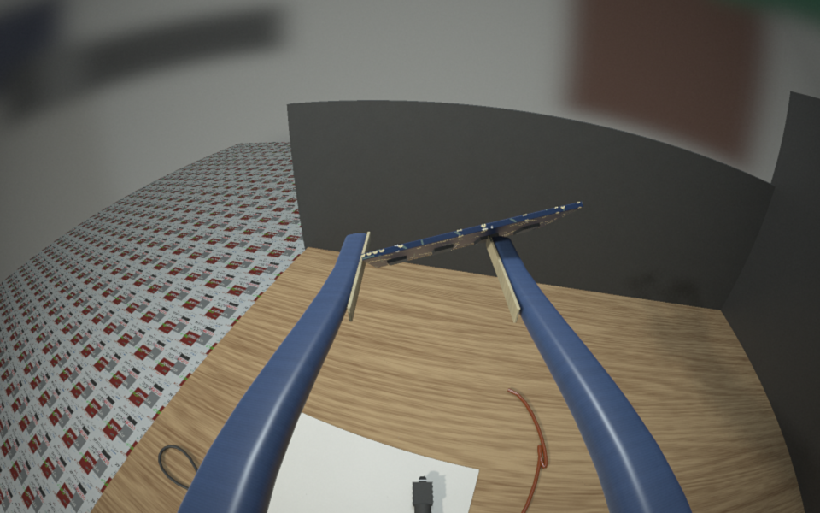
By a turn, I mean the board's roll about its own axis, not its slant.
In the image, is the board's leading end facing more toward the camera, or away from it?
away
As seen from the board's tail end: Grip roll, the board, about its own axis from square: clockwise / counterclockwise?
counterclockwise
